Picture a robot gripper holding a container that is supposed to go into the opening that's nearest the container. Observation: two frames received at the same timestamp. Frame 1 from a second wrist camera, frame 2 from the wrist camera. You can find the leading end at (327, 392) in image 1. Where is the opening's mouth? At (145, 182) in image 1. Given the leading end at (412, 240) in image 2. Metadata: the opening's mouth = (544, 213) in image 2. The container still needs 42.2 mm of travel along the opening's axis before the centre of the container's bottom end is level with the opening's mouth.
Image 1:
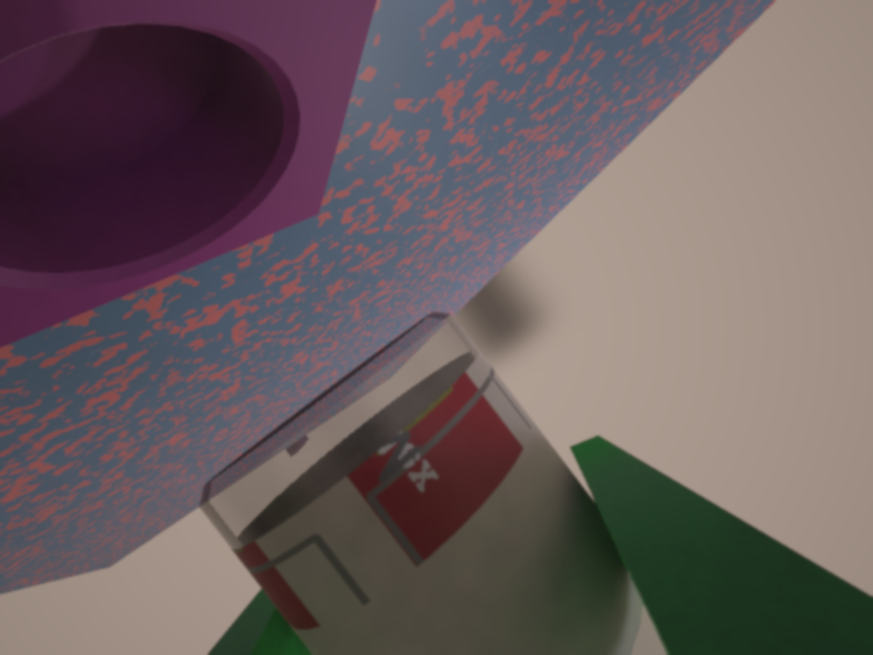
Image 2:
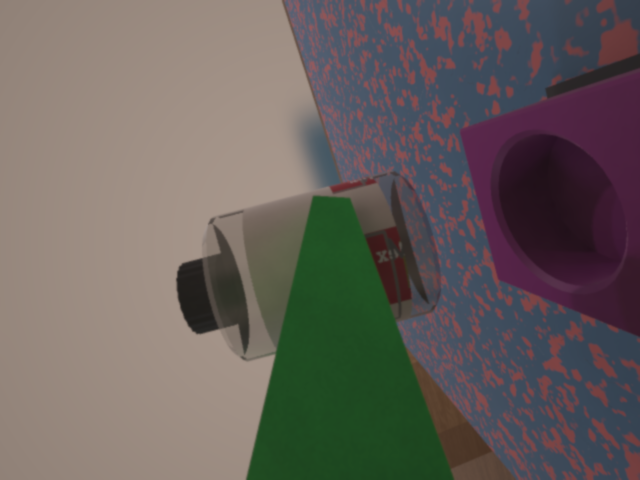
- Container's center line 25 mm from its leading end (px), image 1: (420, 515)
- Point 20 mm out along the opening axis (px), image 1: (216, 285)
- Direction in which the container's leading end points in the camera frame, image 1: [-0.61, -0.80, -0.01]
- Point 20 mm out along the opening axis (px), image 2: (488, 234)
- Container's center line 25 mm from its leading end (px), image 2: (338, 259)
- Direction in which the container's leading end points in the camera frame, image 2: [0.97, -0.25, 0.02]
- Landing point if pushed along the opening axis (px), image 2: (527, 197)
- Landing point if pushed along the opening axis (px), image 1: (186, 189)
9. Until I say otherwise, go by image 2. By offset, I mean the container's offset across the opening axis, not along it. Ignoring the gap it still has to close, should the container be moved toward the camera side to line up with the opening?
Yes
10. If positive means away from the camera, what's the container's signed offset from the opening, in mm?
+4 mm
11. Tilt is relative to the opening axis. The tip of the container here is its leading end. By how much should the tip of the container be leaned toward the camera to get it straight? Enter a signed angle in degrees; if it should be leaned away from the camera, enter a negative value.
-3°
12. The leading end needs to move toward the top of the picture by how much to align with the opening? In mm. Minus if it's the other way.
-7
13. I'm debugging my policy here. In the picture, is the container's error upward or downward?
Upward
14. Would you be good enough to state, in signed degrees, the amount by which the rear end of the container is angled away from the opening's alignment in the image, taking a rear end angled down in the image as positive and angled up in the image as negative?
-6°
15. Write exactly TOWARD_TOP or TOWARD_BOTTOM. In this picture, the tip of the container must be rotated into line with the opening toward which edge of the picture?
TOWARD_TOP
